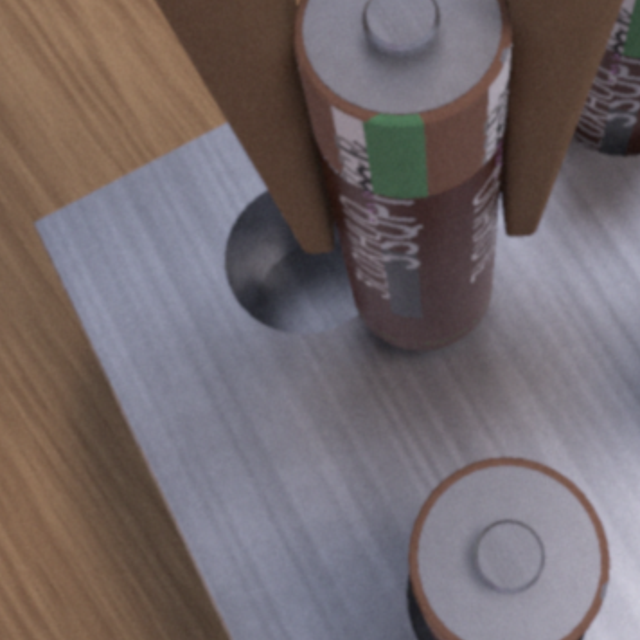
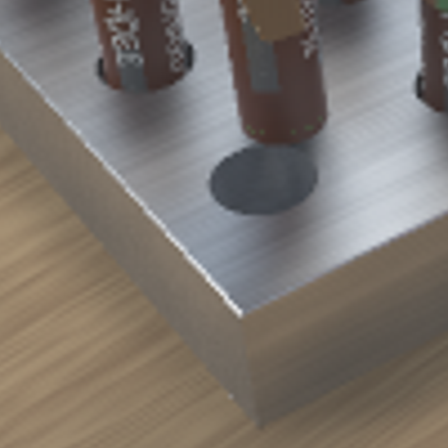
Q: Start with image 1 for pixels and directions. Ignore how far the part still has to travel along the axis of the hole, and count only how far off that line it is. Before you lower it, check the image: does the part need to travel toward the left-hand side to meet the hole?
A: Yes
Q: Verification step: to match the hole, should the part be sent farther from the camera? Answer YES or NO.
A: YES
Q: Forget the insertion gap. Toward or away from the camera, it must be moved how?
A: Away from the camera
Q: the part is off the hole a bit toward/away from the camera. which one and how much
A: toward, 6.6 mm
